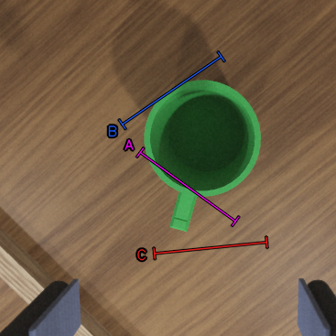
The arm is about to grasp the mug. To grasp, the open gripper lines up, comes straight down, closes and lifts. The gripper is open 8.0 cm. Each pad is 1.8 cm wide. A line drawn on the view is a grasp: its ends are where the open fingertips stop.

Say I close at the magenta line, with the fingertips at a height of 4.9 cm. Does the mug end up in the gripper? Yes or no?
Yes
